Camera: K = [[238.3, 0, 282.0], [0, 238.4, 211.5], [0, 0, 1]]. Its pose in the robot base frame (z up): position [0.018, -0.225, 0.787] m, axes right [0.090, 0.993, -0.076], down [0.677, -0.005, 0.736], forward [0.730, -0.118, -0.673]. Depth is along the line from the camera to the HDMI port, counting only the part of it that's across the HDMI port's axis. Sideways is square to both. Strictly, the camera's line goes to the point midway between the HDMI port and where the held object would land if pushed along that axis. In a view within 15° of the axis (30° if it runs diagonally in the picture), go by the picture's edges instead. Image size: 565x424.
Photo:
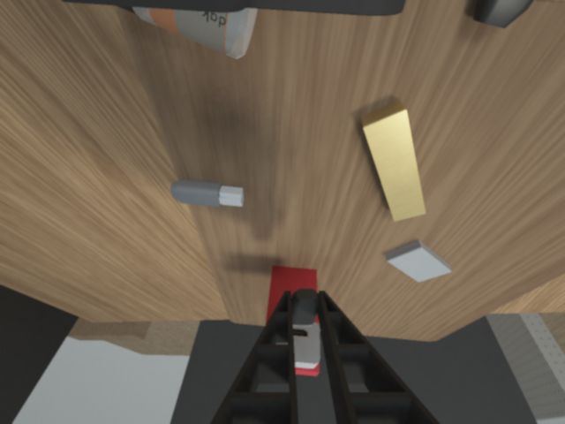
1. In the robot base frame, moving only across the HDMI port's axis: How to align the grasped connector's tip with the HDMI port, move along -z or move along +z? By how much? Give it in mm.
+z, 0.1 mm

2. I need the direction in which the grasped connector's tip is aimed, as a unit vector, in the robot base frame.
[0.99, -0.10, 0.05]

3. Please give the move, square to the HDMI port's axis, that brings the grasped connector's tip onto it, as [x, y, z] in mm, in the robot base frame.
[0.0, 0.0, 0.1]

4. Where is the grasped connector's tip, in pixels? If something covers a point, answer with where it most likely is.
(301, 323)

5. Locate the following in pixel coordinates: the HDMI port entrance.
(298, 332)

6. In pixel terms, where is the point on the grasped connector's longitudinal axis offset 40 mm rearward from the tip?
(306, 297)

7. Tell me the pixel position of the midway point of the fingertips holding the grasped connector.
(304, 302)

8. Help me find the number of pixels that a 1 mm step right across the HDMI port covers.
1.3

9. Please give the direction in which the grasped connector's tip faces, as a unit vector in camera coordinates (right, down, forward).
[-0.02, 0.71, 0.71]

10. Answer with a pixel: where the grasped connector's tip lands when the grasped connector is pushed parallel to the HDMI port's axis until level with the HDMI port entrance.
(298, 332)
